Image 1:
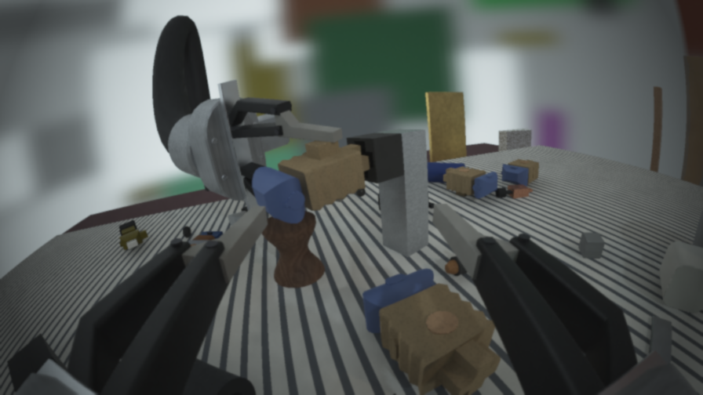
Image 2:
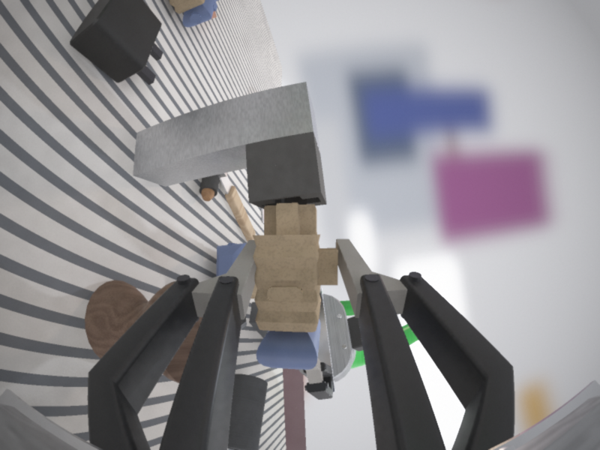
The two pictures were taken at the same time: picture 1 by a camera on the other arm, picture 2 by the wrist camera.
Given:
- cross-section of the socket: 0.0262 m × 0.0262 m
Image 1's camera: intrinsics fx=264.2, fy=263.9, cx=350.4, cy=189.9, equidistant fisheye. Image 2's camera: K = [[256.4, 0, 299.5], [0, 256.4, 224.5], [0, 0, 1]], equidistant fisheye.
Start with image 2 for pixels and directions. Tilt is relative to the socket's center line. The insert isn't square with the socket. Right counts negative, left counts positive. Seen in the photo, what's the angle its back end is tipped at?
5°
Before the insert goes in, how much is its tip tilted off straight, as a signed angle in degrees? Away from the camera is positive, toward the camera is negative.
-4°
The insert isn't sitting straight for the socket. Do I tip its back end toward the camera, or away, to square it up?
Toward
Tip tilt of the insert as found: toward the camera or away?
As found, the tip is tilted 4° toward the camera.
